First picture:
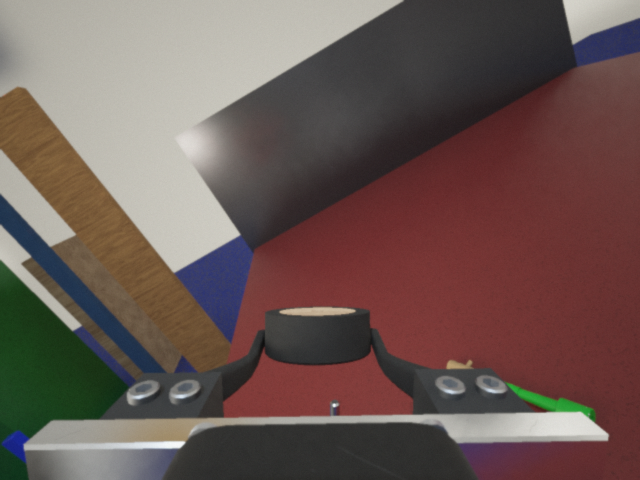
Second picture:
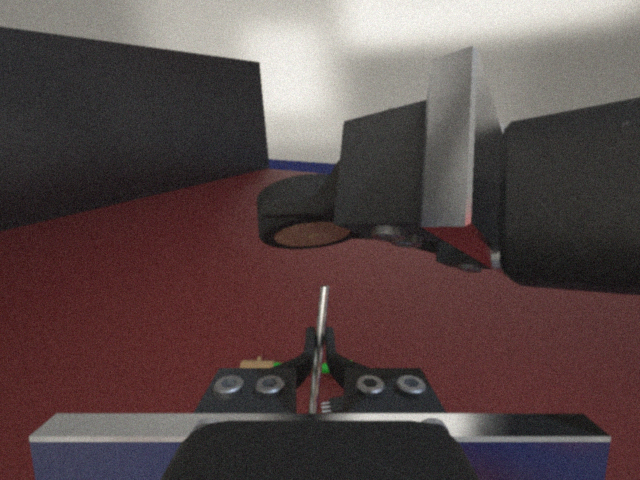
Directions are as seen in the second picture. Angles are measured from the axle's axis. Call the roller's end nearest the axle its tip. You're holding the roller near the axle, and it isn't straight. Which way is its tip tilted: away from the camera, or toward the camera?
toward
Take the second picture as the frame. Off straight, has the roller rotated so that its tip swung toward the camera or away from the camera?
Toward the camera
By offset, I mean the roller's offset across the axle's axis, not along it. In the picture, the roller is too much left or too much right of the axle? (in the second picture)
Too much left
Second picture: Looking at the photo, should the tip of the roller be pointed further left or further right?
It should be pointed further left.
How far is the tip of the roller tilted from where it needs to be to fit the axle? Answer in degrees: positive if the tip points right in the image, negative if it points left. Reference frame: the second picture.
+12°
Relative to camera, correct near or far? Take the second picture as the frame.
Far
